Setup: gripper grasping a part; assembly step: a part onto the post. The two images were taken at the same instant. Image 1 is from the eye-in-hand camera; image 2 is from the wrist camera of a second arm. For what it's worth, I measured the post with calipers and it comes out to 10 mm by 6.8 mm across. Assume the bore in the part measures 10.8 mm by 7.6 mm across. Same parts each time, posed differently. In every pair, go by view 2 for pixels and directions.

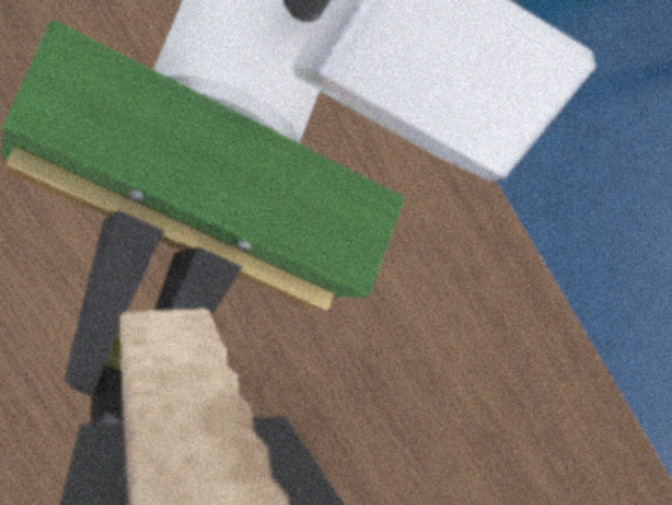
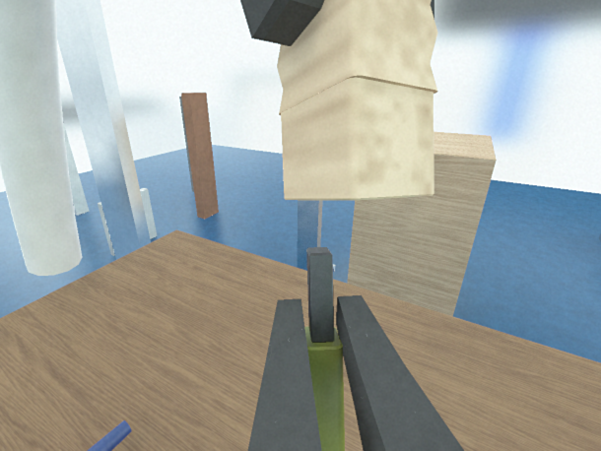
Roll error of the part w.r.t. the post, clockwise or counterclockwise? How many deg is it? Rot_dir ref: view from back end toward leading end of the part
counterclockwise, 29 deg
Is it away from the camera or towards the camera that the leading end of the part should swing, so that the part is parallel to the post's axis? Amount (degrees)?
0 deg
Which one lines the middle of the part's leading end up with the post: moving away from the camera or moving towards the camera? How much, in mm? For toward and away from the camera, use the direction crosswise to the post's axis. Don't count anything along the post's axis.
away, 32.6 mm
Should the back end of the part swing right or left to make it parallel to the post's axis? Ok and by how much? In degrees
0 deg
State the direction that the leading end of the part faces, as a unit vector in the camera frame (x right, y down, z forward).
[0.04, 1.00, 0.07]

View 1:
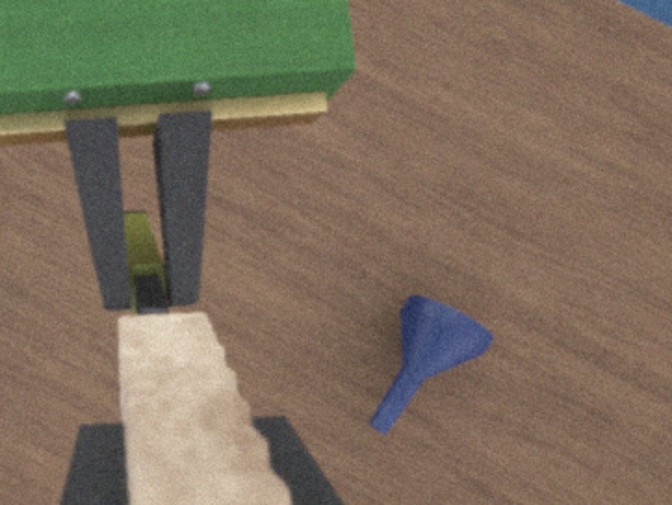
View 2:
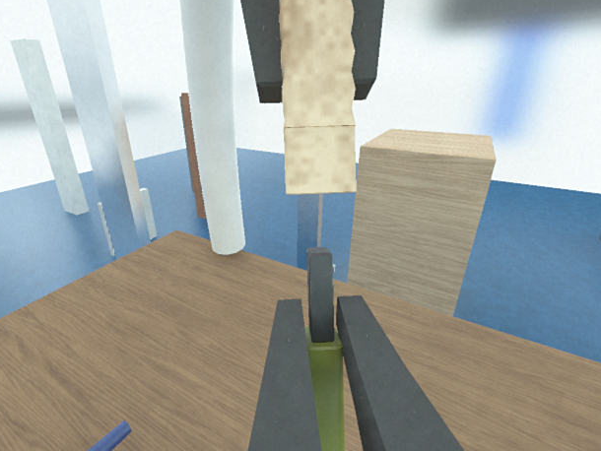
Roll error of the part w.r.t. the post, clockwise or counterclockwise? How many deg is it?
0 deg
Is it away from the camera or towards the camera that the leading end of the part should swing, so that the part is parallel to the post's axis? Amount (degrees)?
0 deg
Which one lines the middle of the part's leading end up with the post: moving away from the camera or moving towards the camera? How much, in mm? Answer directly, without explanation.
0.0 mm
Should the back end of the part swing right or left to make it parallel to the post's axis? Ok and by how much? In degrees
0 deg
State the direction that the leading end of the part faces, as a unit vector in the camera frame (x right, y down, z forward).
[0.03, 1.00, 0.08]

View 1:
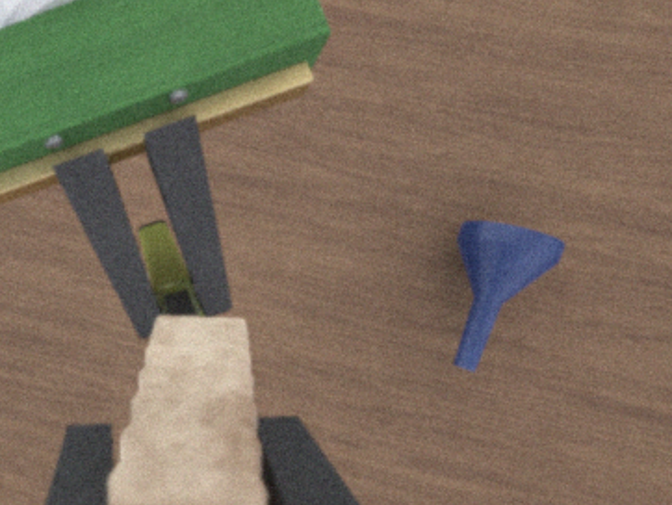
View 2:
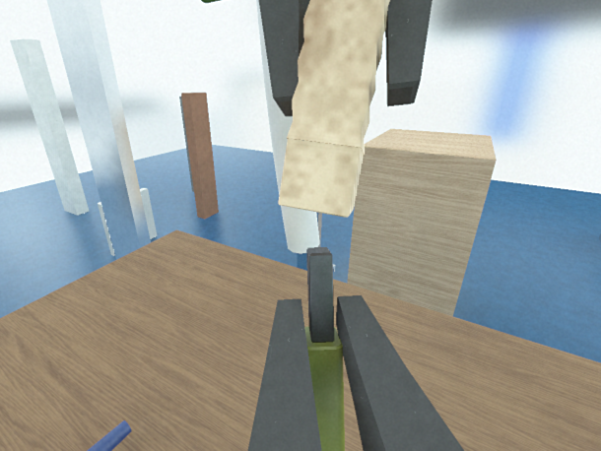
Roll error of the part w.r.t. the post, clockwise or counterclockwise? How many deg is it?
clockwise, 16 deg
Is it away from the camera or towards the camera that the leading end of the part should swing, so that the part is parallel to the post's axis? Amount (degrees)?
towards, 4 deg
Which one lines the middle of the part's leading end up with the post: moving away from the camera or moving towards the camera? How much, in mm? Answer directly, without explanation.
away, 3.1 mm
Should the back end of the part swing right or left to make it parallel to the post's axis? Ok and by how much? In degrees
left, 11 deg
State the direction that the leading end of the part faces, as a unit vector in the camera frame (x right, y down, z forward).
[-0.15, 0.98, 0.16]

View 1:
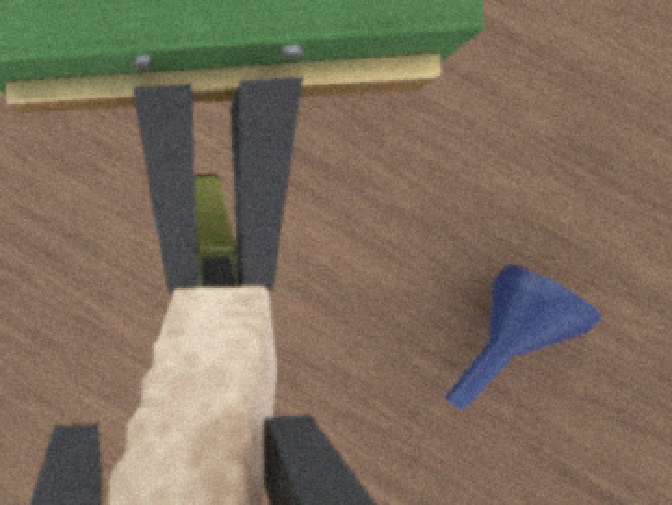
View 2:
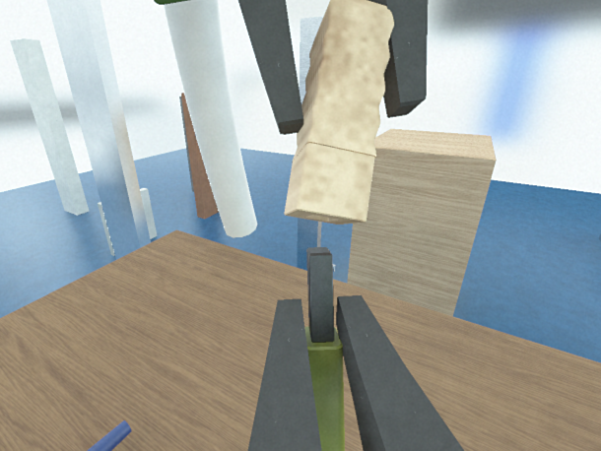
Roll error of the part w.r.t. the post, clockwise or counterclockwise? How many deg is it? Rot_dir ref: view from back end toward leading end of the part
counterclockwise, 9 deg
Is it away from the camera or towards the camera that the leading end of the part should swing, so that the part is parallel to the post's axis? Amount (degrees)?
away, 11 deg
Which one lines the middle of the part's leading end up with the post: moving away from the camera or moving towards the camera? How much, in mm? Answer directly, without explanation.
away, 4.1 mm
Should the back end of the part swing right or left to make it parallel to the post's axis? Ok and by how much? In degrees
left, 10 deg
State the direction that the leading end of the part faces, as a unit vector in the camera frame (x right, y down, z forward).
[-0.16, 0.98, -0.09]

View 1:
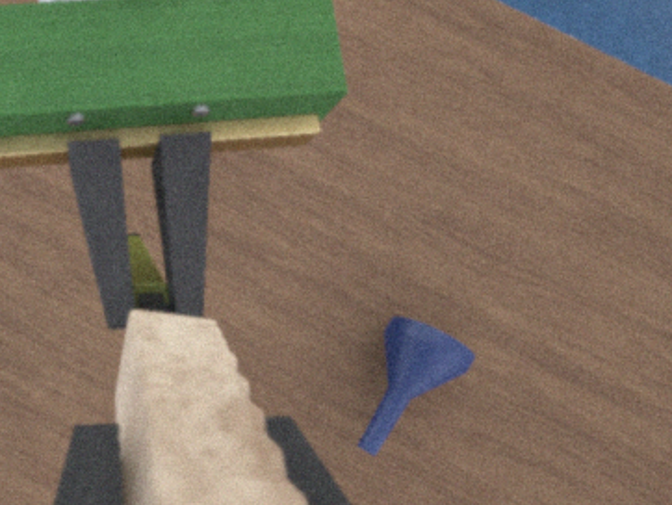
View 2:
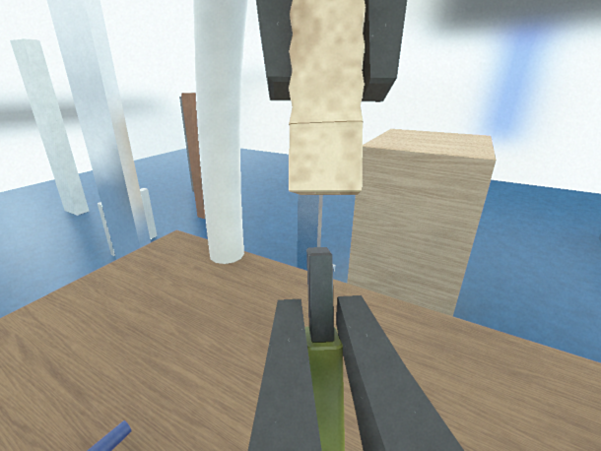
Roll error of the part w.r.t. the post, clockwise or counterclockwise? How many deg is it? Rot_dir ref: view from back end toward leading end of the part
clockwise, 11 deg
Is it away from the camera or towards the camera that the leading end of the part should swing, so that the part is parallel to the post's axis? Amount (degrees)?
away, 3 deg
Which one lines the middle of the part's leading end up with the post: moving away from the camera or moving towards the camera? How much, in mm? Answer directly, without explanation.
away, 2.9 mm
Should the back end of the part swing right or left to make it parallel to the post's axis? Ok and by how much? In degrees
left, 2 deg
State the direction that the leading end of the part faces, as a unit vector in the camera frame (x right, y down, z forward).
[-0.01, 1.00, 0.02]
